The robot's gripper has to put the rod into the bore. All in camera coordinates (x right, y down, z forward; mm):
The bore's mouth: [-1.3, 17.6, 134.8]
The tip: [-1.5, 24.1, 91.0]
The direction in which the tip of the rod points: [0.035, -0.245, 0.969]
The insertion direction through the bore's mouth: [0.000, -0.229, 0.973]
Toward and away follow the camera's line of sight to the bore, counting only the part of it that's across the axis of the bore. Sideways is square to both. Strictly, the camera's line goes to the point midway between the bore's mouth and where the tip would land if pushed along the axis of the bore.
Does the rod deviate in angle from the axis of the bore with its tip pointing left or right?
right

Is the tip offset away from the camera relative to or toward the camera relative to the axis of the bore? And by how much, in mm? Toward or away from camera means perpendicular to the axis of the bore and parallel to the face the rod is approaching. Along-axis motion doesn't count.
3.7 mm toward

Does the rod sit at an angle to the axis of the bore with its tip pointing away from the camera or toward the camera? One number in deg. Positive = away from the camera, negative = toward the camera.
-1

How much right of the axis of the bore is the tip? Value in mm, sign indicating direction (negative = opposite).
-0.3
